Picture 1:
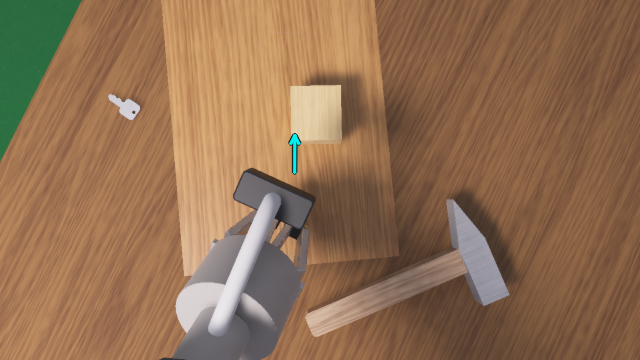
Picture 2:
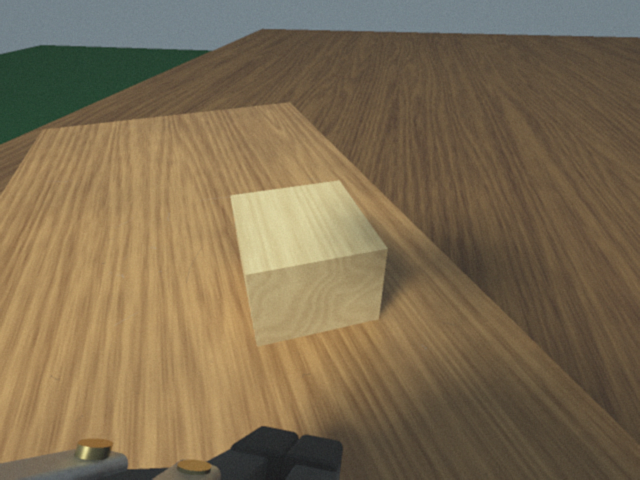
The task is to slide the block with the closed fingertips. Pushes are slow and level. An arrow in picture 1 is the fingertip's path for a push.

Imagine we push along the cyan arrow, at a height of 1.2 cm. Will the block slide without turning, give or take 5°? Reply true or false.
false
